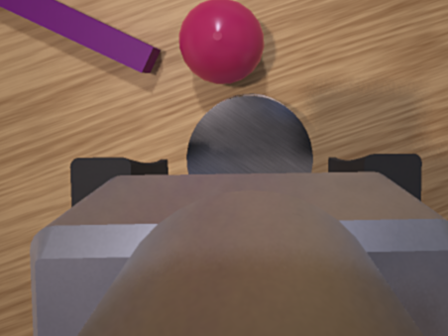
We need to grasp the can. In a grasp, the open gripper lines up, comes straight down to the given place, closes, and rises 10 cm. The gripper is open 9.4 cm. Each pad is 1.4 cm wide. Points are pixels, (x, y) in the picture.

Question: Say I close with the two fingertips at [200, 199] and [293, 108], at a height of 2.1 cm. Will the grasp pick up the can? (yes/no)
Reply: yes
